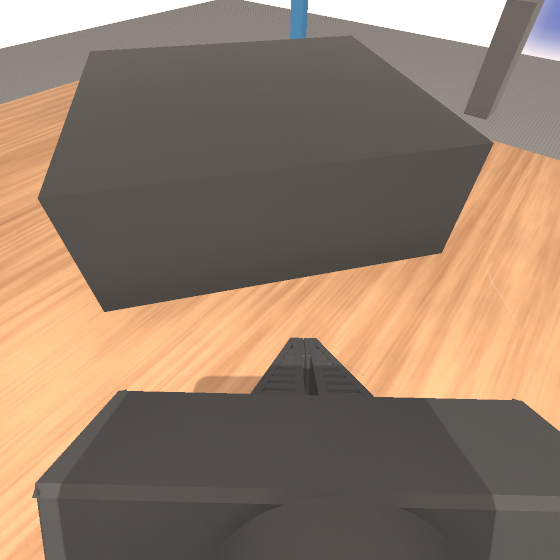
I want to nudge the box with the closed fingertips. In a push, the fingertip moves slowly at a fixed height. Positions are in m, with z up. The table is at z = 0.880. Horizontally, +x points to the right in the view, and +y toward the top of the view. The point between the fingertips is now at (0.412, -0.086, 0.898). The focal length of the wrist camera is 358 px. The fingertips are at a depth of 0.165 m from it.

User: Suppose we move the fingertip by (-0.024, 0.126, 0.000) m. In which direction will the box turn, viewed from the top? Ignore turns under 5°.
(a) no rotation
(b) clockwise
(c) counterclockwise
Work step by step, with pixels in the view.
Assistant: The push goes from (302, 356) to (260, 196).
In the view, it goes mostly up.
The center of mass is at (253, 145). Projected to the push's height, it's at (254, 170).
The push's line passes through the center of mass.
Pushing up, through the center of mass, slides it with almost no turn.
Answer: a
